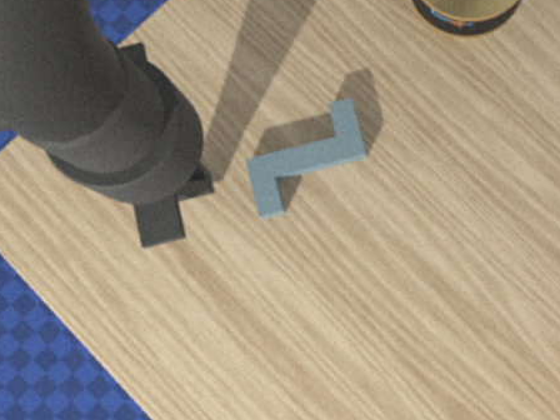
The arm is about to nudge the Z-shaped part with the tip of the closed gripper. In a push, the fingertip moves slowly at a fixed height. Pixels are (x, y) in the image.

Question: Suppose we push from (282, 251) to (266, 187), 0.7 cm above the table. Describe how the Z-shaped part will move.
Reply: It slides, and turns clockwise by about 20° (seen from above).

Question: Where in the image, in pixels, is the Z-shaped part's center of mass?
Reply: (306, 159)

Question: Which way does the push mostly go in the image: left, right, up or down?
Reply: up
